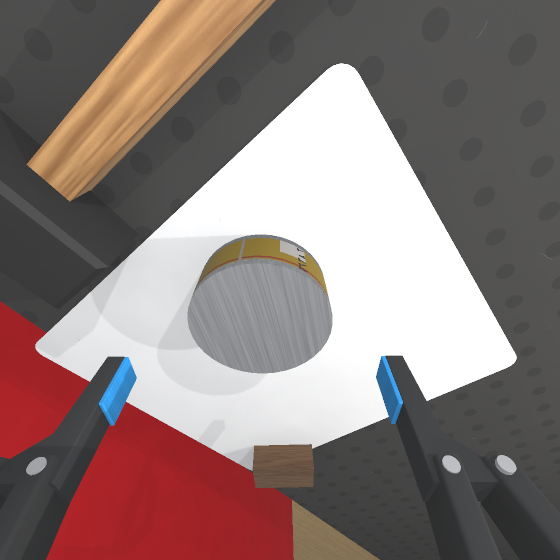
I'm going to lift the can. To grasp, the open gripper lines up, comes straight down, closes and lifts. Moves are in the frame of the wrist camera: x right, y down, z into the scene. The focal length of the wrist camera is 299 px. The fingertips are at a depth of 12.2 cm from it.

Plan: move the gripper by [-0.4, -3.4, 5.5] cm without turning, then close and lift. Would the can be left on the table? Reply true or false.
false

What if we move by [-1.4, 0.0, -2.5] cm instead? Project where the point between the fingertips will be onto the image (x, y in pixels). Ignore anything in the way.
[205, 389]

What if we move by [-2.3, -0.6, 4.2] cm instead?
[220, 333]

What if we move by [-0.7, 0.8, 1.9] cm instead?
[244, 373]

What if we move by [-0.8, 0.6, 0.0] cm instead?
[236, 382]
